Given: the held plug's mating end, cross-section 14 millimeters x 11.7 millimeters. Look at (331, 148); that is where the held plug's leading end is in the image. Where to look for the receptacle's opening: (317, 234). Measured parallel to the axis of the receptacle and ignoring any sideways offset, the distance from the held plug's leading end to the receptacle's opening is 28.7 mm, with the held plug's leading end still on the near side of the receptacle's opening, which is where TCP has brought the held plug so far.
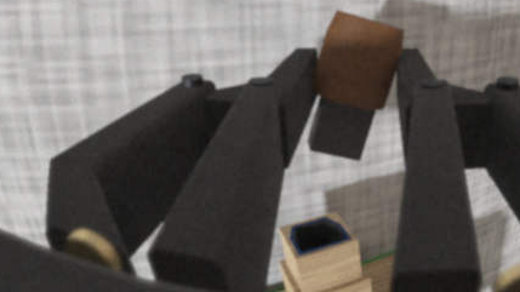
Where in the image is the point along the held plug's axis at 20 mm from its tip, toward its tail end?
(352, 81)
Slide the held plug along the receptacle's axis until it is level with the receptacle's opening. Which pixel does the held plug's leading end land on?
(340, 227)
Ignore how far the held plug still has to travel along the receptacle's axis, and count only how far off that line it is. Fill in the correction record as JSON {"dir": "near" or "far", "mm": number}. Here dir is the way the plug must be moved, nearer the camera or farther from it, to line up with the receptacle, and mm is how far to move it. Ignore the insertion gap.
{"dir": "near", "mm": 2.0}
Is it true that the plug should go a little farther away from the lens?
No
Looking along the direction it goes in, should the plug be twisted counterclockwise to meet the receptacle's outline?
Yes.
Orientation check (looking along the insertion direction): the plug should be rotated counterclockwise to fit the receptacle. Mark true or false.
True
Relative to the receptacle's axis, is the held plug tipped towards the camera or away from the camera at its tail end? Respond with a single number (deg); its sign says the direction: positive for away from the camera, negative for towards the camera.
7.1
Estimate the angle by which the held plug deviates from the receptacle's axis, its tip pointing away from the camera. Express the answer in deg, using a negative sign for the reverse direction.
-7.1
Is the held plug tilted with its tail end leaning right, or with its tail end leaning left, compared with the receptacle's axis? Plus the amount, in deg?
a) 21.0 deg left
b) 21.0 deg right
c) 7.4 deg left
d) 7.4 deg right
b
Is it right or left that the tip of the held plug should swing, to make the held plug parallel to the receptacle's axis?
right
